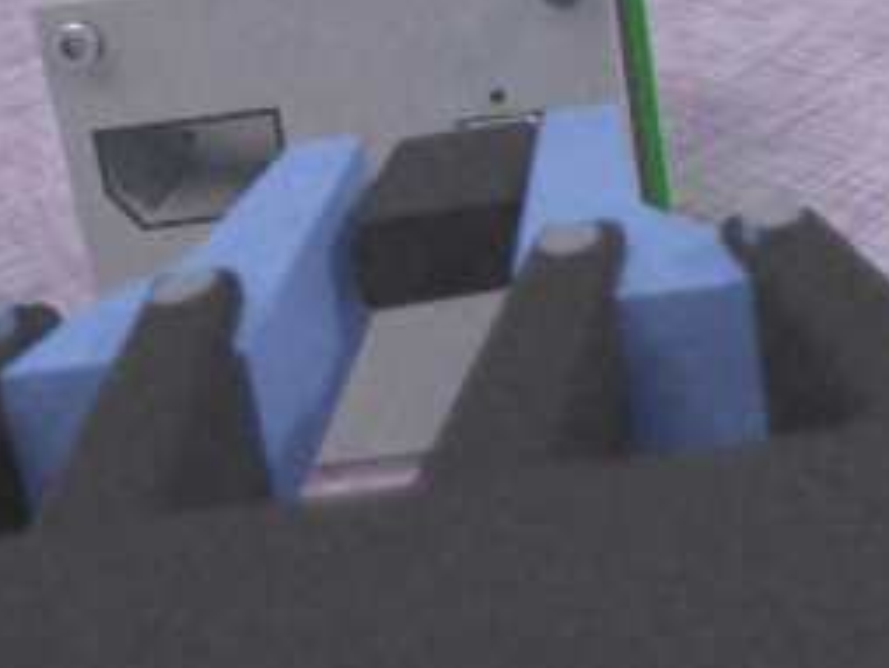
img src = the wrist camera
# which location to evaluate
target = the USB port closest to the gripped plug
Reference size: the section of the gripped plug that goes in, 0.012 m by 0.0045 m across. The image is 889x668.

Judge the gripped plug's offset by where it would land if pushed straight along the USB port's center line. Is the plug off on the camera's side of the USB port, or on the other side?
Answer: the camera's side
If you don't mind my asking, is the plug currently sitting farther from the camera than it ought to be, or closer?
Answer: closer
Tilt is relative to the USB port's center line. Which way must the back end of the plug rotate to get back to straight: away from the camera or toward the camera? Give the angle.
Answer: Away from the camera, 12.0°
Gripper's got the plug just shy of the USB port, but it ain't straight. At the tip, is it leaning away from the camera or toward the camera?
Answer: Away
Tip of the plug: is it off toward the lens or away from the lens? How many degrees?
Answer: Away from the lens, 12.0°
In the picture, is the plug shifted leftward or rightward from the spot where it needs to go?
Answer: It's shifted leftward.
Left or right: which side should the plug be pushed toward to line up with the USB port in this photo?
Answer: right
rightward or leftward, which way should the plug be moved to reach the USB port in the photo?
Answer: rightward
